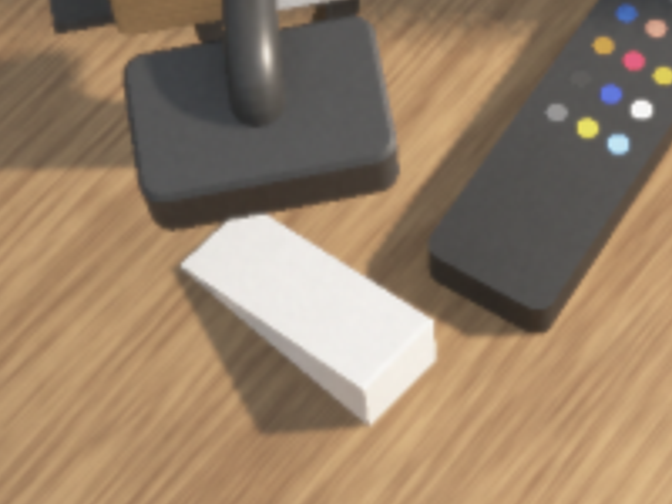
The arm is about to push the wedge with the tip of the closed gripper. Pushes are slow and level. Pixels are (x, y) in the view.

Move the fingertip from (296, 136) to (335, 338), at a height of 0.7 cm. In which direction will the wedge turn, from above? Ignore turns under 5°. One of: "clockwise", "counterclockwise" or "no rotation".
counterclockwise
